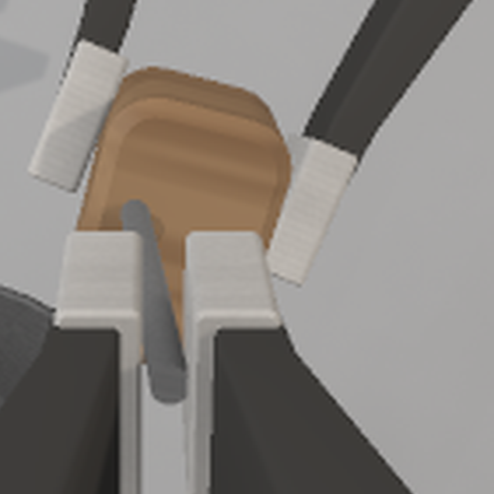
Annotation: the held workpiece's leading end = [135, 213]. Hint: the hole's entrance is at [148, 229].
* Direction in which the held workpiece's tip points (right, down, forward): [-0.05, -0.37, 0.93]
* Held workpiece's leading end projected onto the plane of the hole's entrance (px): [135, 209]
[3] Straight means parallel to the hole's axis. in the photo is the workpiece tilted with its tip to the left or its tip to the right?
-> left
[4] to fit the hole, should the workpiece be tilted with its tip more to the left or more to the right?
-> right
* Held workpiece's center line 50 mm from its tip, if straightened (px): [135, 351]
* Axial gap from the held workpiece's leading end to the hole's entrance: 2 mm
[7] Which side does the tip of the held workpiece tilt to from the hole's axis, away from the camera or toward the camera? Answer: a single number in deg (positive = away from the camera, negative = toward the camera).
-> 1
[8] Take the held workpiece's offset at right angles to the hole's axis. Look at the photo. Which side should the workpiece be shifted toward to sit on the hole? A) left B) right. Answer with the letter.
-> B
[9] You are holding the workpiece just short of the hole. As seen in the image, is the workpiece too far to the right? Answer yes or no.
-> No
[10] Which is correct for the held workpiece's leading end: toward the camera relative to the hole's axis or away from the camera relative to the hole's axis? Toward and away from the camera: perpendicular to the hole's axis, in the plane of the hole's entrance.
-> Toward
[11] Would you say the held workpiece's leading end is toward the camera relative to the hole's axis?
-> Yes
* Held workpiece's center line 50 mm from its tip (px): [161, 341]
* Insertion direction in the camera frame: [0.01, -0.39, 0.92]
